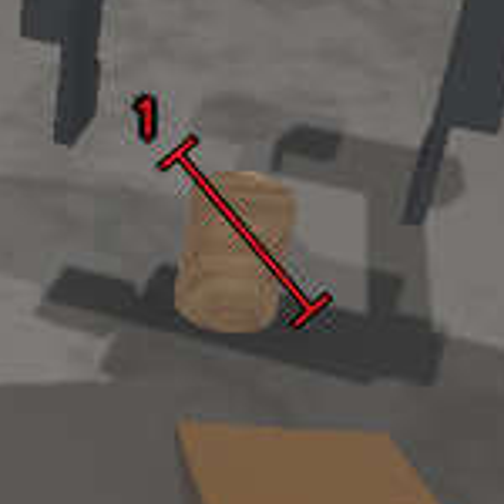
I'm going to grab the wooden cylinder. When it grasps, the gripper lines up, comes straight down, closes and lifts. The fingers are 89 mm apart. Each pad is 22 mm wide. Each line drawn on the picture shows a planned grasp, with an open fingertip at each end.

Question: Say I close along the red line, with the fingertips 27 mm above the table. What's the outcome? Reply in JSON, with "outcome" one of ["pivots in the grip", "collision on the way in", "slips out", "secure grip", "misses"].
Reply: {"outcome": "secure grip"}
